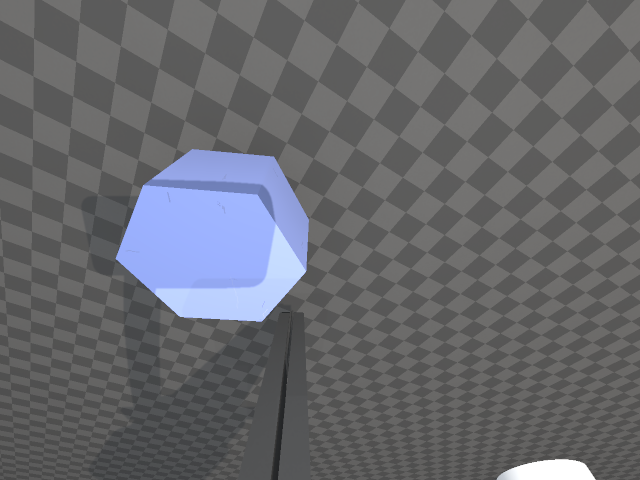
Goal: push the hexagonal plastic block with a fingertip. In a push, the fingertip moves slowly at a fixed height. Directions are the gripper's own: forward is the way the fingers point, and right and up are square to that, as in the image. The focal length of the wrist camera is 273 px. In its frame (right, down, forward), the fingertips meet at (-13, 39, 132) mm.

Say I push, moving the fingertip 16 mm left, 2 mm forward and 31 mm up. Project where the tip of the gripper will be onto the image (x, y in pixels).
(251, 269)

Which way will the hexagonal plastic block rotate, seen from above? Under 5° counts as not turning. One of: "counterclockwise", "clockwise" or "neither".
neither

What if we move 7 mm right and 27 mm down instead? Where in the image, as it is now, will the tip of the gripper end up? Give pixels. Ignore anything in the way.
(307, 350)

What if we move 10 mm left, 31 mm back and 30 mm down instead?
(268, 416)
